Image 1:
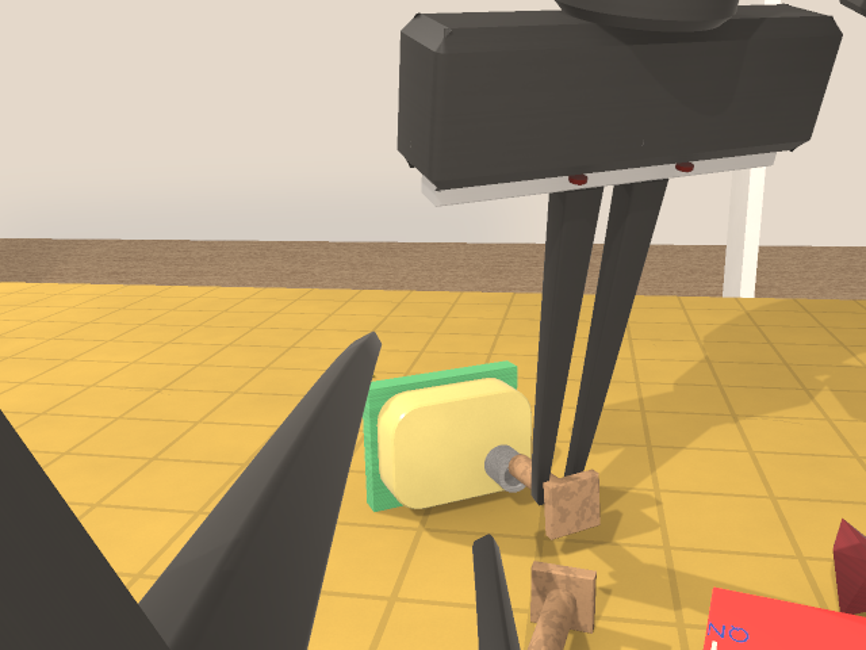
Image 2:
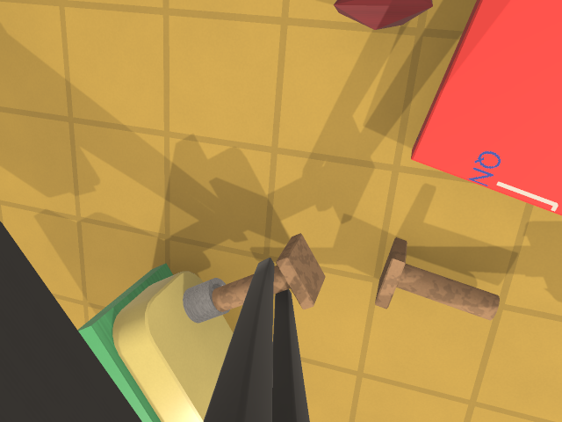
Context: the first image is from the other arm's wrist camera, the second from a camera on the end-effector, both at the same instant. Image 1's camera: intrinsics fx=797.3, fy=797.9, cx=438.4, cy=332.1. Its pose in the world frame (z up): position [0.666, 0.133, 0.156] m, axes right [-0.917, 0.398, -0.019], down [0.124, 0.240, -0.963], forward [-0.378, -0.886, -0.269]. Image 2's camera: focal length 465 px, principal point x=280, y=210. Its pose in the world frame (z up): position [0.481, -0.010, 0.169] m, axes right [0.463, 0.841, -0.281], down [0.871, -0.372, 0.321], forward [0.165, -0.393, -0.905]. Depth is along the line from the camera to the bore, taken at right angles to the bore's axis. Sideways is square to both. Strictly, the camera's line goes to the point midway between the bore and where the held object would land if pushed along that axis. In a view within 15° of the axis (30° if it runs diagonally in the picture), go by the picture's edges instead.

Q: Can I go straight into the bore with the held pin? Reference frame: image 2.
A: No. Move the held pin 1.5 mm toward the top of the picture and 4.6 mm further from the camera. Then slide it straight in.
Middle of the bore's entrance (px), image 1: x=516, y=474
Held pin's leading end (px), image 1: x=519, y=465
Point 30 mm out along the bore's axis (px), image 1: x=557, y=508
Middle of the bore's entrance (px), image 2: x=220, y=295
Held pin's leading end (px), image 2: x=220, y=299
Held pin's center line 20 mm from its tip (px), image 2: x=262, y=284
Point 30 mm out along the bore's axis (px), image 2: x=284, y=271
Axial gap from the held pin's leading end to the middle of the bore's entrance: 2.2 mm
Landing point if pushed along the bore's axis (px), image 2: x=215, y=301
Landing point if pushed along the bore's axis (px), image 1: x=516, y=463

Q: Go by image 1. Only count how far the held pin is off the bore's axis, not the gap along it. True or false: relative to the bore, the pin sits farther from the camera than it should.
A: False

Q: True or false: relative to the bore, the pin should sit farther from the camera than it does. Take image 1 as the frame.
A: True

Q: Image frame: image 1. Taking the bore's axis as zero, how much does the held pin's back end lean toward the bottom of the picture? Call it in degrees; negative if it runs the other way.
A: -2

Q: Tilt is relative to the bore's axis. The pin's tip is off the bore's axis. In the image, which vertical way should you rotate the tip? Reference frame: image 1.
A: Up
